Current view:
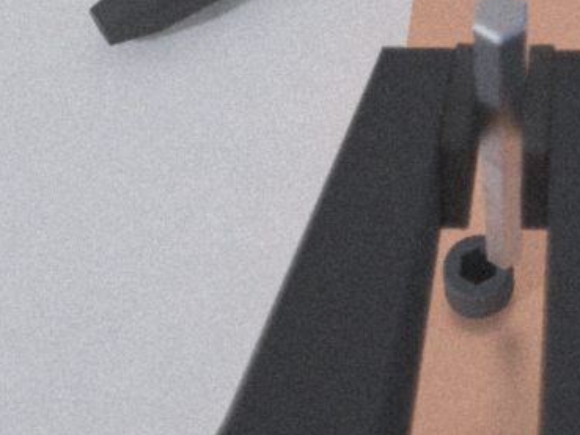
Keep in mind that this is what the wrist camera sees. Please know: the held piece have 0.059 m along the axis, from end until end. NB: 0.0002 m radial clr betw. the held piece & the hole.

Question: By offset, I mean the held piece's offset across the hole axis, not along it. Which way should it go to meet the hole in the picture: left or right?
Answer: Left

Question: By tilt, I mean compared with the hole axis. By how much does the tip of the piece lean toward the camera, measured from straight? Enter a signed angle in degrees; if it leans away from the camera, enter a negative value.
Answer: -10°

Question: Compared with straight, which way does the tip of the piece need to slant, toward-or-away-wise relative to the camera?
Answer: Toward the camera

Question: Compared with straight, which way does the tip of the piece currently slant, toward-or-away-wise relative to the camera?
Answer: Away from the camera

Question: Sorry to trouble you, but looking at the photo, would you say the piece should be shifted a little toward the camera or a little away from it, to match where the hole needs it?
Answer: away

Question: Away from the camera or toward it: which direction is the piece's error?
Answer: Toward the camera.
